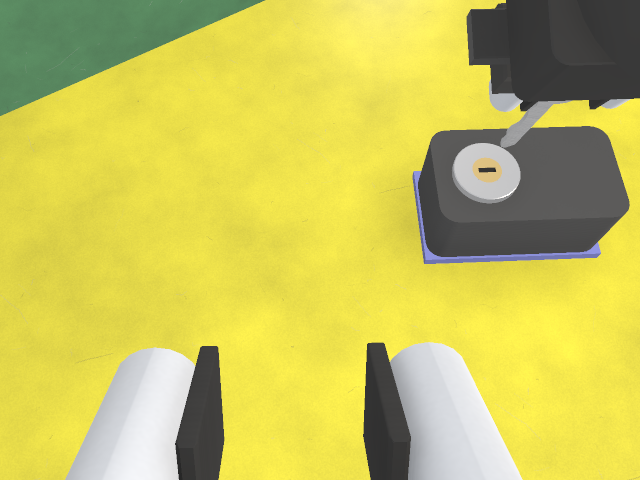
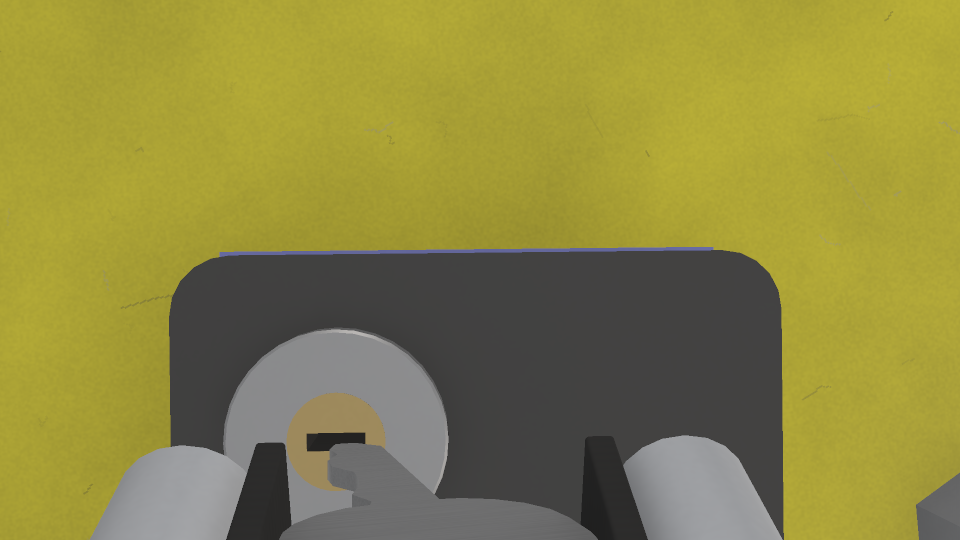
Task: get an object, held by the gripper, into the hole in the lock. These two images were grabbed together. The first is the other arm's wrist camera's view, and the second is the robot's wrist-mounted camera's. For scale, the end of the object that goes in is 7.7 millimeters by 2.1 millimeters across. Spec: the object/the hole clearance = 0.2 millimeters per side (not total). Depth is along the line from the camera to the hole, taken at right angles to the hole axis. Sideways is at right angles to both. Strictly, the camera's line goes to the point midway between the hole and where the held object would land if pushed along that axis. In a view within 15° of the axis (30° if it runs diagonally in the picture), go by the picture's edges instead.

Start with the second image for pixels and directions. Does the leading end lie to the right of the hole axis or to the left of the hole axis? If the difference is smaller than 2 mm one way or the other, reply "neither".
right

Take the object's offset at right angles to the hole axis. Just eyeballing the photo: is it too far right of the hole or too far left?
It's too far right.

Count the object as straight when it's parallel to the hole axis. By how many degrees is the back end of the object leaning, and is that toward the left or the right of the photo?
14.7°, toward the right.

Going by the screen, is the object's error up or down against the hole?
The error is up on the screen.

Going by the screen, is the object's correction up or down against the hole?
The correction is down on the screen.
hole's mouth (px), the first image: (487, 170)
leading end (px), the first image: (502, 145)
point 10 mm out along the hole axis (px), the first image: (493, 157)
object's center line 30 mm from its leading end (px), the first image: (543, 102)
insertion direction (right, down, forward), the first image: [-0.01, 0.44, 0.90]
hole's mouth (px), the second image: (336, 441)
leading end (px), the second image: (345, 452)
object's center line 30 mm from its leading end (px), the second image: (399, 514)
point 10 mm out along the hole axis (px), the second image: (328, 456)
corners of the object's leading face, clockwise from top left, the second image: (335, 444), (354, 442), (354, 459), (335, 461)
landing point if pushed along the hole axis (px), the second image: (356, 428)
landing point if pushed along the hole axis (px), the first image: (492, 166)
